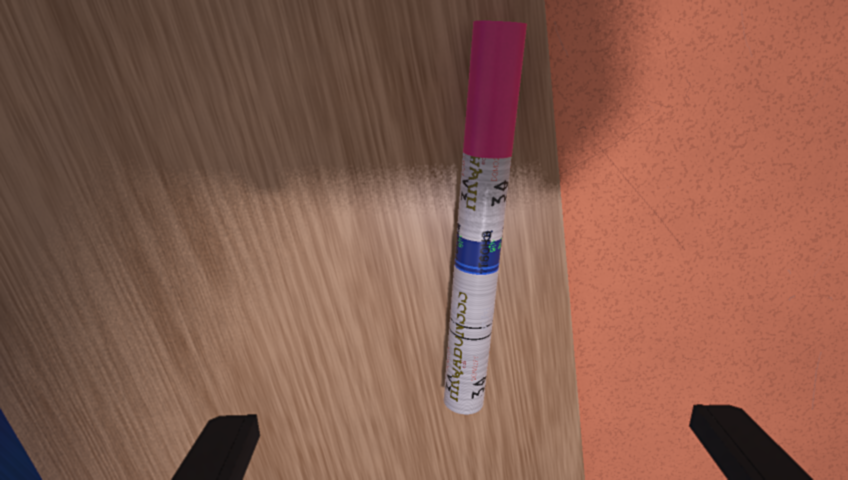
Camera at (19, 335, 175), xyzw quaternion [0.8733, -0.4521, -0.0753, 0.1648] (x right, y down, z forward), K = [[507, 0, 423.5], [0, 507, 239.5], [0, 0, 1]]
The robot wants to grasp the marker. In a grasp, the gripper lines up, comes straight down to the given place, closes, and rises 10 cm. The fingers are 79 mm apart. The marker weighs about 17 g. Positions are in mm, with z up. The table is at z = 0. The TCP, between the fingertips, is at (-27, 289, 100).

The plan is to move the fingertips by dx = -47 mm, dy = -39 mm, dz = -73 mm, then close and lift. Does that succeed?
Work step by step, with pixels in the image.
Open fingertips: (349, 419) and (568, 414)
Their height above the table: 27 mm
Way in: clear.
Between the pads: nothing. They close 11 mm short of it.
Answer: No.
